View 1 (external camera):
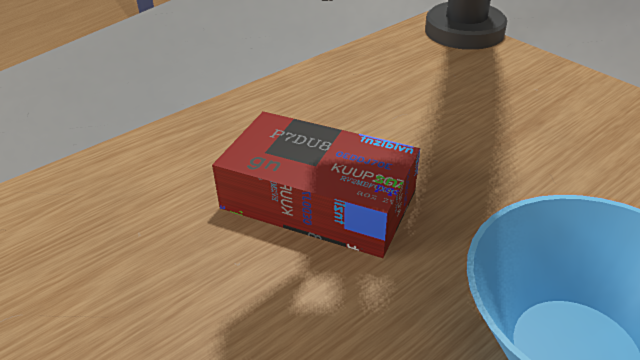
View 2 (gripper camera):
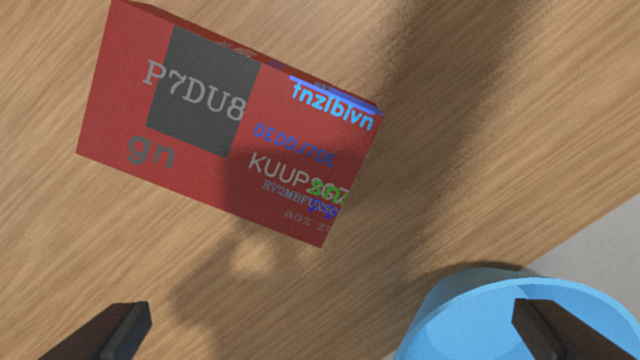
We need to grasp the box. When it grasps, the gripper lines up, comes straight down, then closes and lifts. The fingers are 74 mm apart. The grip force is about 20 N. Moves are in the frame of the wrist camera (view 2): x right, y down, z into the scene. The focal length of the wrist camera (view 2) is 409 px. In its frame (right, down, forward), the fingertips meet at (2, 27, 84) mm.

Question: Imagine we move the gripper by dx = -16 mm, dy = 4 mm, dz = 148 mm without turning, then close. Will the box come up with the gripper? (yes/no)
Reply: no

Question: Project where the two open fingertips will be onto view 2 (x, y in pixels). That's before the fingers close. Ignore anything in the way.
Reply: (230, 234) and (361, 232)

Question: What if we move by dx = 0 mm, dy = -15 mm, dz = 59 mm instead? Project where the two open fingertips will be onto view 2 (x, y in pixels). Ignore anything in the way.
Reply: (220, 214) and (432, 211)

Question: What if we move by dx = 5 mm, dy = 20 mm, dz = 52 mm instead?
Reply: (230, 322) and (452, 320)
